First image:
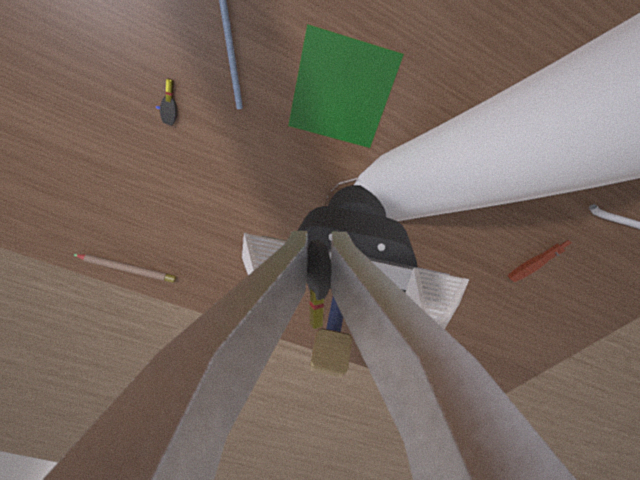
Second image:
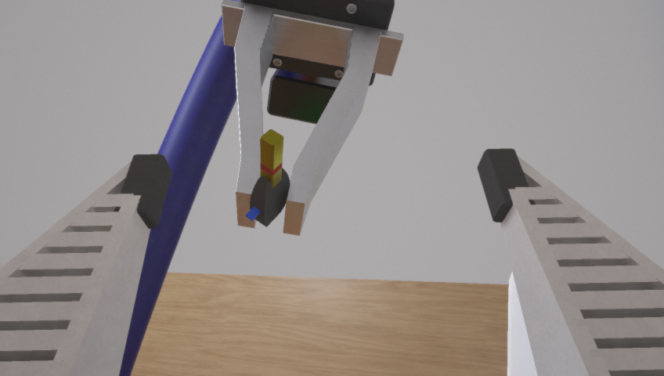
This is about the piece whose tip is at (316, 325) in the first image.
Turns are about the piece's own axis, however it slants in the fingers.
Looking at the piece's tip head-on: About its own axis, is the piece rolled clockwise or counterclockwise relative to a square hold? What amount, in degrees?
28° clockwise
